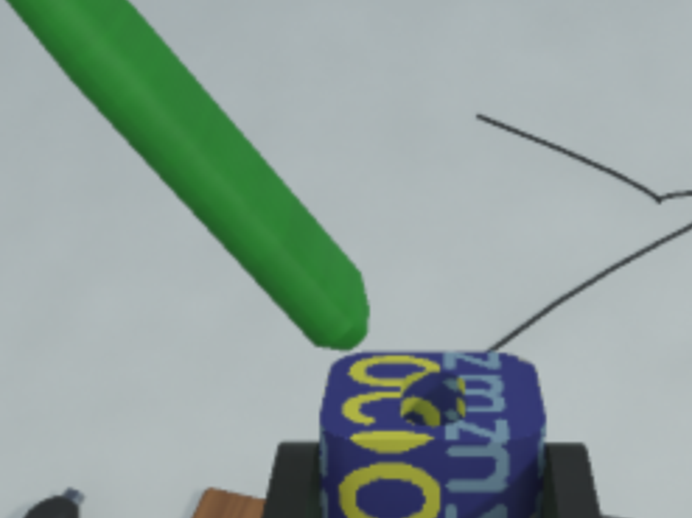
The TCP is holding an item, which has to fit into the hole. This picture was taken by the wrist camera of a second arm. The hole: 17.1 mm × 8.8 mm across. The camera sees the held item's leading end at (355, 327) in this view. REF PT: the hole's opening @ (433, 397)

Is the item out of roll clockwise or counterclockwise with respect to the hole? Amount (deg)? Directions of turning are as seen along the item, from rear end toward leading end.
clockwise, 4 degrees

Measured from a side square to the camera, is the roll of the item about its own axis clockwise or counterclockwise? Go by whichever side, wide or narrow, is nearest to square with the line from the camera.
clockwise

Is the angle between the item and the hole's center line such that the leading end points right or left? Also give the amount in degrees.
right, 35 degrees

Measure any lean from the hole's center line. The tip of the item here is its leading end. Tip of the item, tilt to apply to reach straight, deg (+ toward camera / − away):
12°

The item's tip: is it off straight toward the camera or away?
Away, by 12°.
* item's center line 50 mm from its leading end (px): (90, 27)
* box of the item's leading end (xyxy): [340, 304, 369, 351]
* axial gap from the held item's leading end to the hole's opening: 10 mm
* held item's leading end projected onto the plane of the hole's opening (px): (356, 397)
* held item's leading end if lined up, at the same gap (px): (433, 327)
